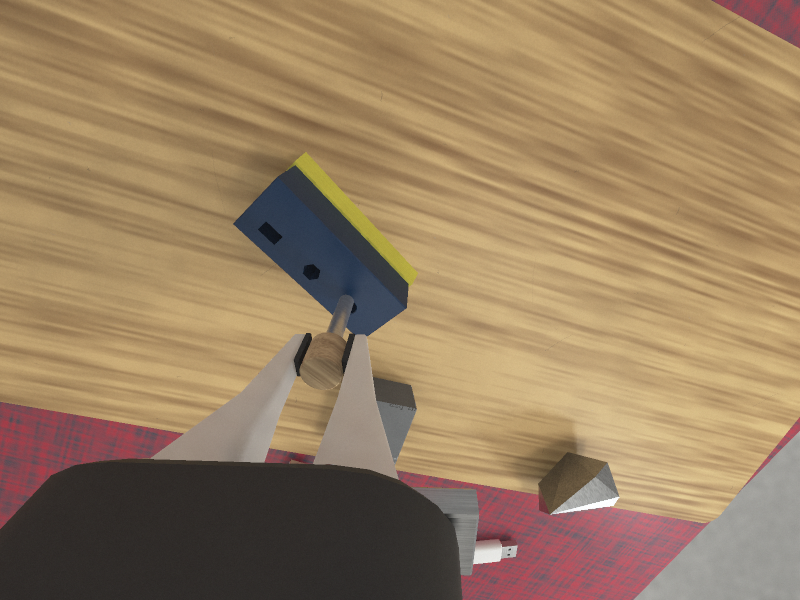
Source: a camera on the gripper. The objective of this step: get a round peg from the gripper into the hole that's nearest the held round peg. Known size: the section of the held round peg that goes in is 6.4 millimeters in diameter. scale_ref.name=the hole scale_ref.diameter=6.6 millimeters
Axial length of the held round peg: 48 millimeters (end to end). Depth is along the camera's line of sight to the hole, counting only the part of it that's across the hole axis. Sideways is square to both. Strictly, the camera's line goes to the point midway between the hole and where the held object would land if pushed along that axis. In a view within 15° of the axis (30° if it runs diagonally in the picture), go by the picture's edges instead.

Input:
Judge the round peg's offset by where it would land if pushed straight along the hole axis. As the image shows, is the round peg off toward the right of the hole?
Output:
No
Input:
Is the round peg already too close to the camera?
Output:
Yes
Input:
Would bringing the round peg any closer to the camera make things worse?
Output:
Yes
